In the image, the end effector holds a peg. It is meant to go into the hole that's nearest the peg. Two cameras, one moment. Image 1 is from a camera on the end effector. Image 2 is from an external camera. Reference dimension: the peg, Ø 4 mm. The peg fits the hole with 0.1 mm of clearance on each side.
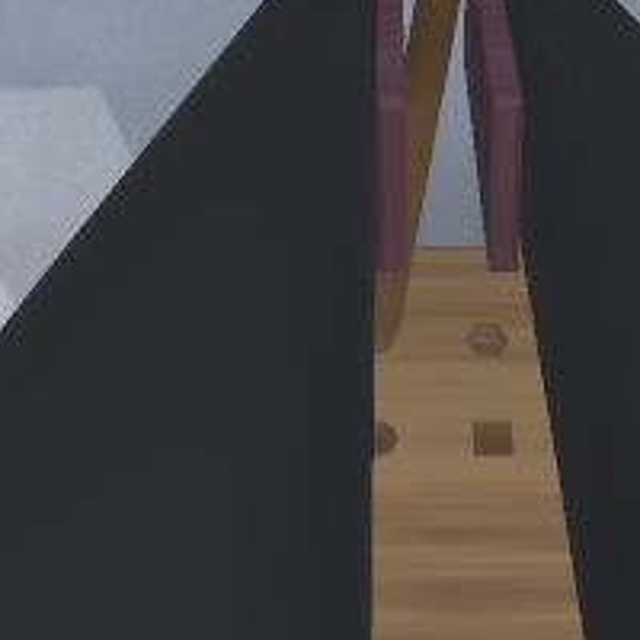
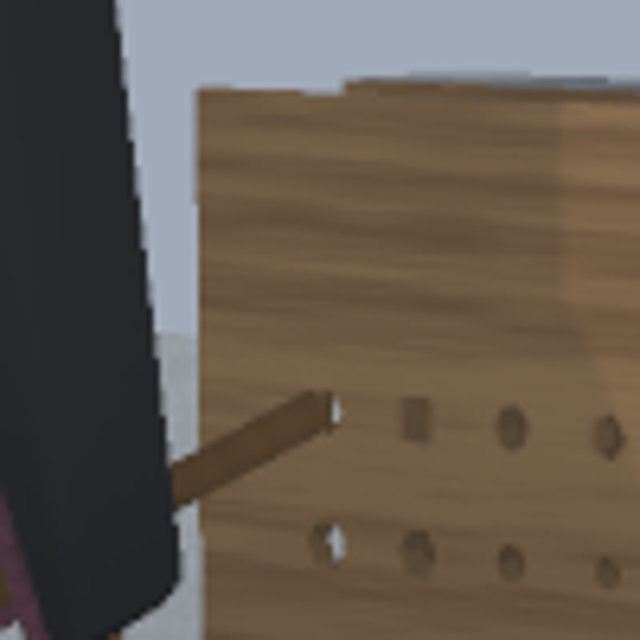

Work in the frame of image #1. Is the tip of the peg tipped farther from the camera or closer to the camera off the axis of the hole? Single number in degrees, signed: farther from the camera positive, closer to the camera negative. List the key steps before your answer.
Tip at [379, 324]
30 mm back along its center line: [431, 36]
If it were straight, that would be at [378, 105]
The difference has a component of 89.6 px farther from the camera
At about 8.26 px/mm, that's 89.6 / 8.26 = 10.8 mm
Its rear end leans asin(10.8 / 30) = 21° that way, so its tip points closer to the camera
Answer: -21

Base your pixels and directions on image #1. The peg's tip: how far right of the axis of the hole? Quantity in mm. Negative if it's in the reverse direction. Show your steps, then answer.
Tip at [379, 324], hole at [377, 438]
Gap along the axis ≈ 24.8 mm
Pushed straight in, it lands at [380, 466]
Its miss has a component of 2.2 px right
Scale that way ≈ 9.39 px/mm
Offset = 2.2 / 9.39 = 0.2 mm
Answer: +0.2

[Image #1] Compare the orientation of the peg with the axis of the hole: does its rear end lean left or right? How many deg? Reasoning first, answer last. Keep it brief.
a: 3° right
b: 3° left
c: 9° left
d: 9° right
Tip at [379, 324]
30 mm back along its center line: [431, 36]
If it were straight, that would be at [378, 105]
The difference has a component of 54.8 px right
At about 11.64 px/mm, that's 54.8 / 11.64 = 4.7 mm
Its rear end leans asin(4.7 / 30) = 9° that way, so its tip points left
Answer: d

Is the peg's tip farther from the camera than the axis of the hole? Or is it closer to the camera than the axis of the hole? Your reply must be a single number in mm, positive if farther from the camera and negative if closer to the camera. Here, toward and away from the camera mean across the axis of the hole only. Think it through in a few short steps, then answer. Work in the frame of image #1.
Image #1: tip at [379, 324], hole at [377, 438]
Image #2: tip at [316, 410], hole at [511, 428]
Let g be the gap along the axis, d the offset away from image #1's camera, and s the offset to the right in image #1
s ≈ 0.2 mm
In image #1 it looks 10.3 mm out along the axis: 0.53 g + 0.85 d = 10.3
In image #2 it looks 17.3 mm out along the axis: 0.7 g + 0.09 d + 0.71 s = 17.3
Solving: g = 25.0 mm, d = -3.4 mm
Answer: -3.4

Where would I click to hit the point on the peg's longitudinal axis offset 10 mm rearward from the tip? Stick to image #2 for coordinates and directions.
[230, 457]

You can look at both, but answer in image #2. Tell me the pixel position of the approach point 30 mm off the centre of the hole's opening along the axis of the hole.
[277, 452]

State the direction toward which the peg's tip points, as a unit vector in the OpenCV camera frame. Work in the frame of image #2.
[0.76, -0.47, 0.44]

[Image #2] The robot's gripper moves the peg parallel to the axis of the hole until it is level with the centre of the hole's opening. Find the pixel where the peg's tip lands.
[509, 392]

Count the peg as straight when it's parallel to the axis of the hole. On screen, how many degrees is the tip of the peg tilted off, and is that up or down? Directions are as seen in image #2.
20°, up

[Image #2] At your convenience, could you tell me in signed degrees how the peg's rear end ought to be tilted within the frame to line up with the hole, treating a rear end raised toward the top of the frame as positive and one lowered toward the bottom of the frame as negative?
+20°
